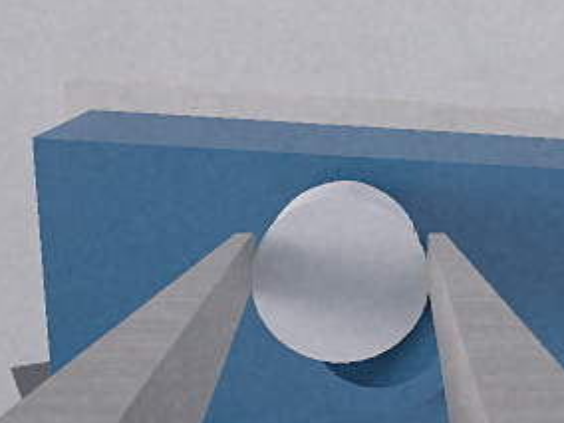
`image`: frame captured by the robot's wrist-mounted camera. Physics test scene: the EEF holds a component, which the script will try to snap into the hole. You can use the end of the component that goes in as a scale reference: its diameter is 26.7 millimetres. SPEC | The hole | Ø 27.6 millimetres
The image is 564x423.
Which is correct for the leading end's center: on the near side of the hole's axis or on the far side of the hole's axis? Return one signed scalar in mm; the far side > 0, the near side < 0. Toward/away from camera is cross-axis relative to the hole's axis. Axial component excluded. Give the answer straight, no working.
-22.6

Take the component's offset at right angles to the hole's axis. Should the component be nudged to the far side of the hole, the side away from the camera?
Yes

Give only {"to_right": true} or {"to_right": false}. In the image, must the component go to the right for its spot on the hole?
{"to_right": true}

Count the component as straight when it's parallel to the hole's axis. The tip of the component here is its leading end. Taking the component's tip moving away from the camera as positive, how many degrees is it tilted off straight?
2.6°

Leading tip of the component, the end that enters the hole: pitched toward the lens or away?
Away

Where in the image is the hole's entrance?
(379, 330)

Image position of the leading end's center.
(347, 232)

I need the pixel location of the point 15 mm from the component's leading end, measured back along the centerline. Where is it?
(343, 262)

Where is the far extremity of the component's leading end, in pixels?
(346, 281)

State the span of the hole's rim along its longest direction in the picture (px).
133 px

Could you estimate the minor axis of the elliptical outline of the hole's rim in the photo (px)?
117 px

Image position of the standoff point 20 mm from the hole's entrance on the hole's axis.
(380, 390)

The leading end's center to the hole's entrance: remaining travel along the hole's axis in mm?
1.9 mm

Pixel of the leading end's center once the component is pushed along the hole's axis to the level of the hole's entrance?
(347, 228)

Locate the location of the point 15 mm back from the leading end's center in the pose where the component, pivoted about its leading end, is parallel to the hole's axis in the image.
(344, 265)
